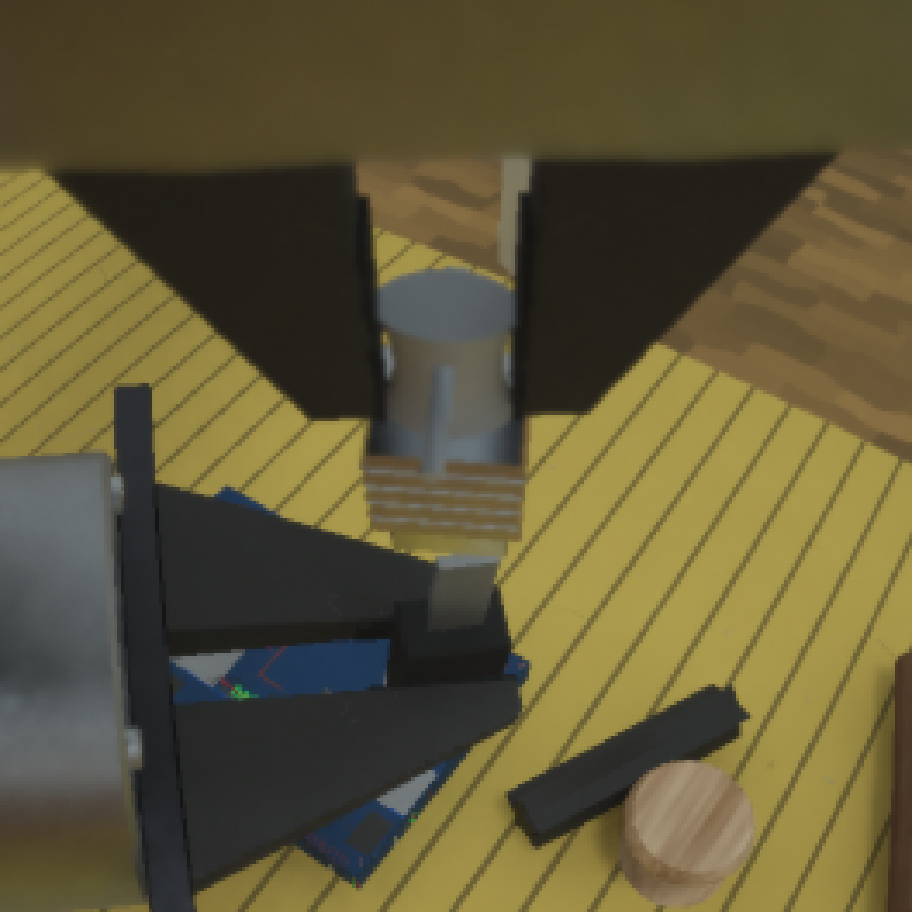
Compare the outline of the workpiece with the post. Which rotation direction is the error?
Clockwise
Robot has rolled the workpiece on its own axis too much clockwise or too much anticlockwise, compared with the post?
clockwise
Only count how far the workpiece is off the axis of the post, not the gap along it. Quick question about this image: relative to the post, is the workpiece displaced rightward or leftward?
It's displaced leftward.
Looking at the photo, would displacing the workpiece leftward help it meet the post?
No
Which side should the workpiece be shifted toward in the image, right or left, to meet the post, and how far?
Right, 2.5 mm
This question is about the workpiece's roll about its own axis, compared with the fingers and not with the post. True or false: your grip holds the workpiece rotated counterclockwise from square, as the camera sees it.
False
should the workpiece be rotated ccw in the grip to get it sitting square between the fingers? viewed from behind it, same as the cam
yes
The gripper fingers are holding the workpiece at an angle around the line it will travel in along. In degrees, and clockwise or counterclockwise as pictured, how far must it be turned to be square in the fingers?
6.6 degrees, counterclockwise
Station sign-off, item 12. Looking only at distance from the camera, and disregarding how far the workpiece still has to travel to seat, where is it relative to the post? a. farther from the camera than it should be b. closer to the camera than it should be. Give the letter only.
b
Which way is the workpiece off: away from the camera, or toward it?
toward
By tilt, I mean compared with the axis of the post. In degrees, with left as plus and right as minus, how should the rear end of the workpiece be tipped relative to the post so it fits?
-5.7°
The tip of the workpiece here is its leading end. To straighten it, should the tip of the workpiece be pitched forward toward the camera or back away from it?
The tip should be pitched forward toward the camera.
